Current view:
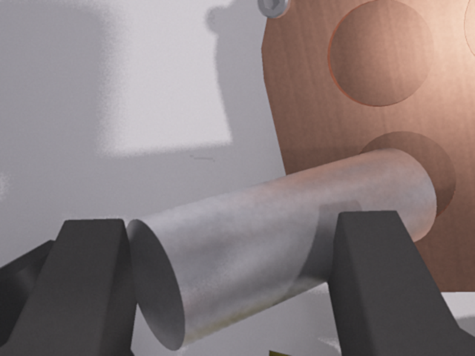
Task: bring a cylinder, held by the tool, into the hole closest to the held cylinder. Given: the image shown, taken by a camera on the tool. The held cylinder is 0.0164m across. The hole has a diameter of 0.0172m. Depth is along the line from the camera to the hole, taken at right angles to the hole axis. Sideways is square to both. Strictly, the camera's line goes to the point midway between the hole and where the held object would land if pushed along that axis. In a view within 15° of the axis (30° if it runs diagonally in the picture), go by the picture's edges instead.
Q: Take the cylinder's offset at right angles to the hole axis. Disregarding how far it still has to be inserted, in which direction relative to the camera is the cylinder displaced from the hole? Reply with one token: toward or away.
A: away
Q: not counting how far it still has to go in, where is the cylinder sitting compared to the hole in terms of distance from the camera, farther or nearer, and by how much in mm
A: farther, 1.8 mm
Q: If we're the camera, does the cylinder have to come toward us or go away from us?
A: toward us
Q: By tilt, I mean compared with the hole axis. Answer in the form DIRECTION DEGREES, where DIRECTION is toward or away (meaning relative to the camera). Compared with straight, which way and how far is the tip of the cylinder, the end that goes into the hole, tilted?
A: toward 15
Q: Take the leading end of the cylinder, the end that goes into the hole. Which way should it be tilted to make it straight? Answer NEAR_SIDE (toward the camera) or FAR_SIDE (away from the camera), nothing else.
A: FAR_SIDE
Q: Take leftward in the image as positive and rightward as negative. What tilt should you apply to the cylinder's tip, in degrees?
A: 26°
